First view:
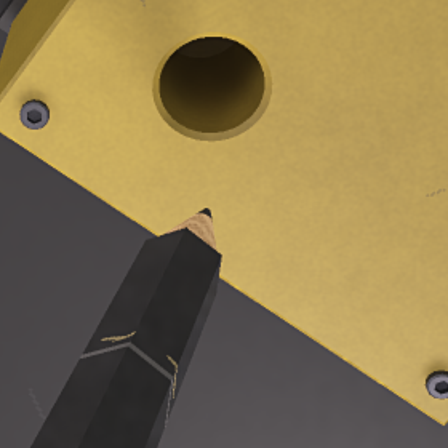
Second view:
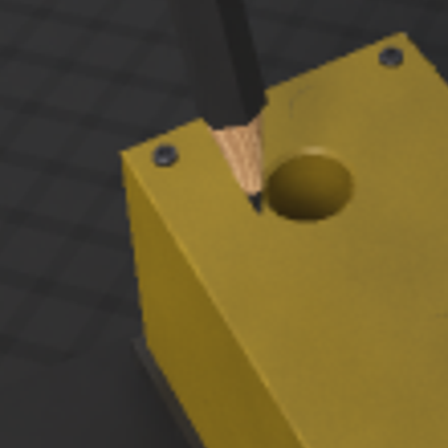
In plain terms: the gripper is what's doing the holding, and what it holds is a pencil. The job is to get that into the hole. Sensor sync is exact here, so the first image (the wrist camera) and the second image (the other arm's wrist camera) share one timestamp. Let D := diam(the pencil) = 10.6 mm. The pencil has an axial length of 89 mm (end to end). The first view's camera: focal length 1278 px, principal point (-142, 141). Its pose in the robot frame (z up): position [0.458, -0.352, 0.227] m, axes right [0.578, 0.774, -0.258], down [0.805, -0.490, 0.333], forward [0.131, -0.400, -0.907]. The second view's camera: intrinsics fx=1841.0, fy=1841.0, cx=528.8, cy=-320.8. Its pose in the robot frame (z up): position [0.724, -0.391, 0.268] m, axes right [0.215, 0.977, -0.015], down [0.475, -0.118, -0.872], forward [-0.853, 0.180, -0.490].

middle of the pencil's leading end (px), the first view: (206, 211)
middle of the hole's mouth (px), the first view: (211, 87)
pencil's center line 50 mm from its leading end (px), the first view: (126, 382)
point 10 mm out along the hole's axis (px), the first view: (215, 113)
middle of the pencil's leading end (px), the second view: (259, 211)
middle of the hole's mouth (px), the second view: (309, 183)
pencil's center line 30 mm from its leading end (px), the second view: (218, 50)
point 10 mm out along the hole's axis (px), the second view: (306, 139)
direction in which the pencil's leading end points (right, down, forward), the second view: [0.14, 0.90, 0.41]
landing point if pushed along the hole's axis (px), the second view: (262, 250)
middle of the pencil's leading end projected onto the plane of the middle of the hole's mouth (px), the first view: (203, 185)
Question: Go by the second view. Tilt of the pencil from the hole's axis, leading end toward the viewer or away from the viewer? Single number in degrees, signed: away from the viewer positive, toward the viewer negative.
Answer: -9
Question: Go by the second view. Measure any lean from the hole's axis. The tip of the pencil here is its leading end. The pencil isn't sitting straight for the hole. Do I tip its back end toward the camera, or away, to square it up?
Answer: Toward
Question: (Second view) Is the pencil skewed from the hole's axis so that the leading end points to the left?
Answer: no
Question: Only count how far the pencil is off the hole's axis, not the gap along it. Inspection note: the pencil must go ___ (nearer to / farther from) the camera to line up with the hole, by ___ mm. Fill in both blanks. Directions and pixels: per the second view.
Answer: Farther from, 12.4 mm
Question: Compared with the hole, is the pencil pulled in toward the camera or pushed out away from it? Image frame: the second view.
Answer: Pulled in
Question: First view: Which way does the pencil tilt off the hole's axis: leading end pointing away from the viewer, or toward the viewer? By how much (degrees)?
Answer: away, 6°
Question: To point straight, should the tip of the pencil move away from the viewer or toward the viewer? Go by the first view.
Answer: toward
